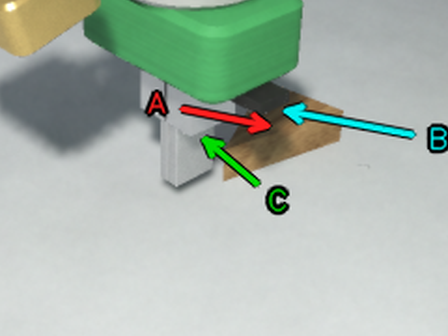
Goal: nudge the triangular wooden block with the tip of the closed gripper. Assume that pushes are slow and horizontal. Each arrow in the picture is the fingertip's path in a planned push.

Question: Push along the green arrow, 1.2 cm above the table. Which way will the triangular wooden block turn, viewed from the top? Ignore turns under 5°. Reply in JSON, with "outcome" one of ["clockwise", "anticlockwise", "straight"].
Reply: {"outcome": "clockwise"}
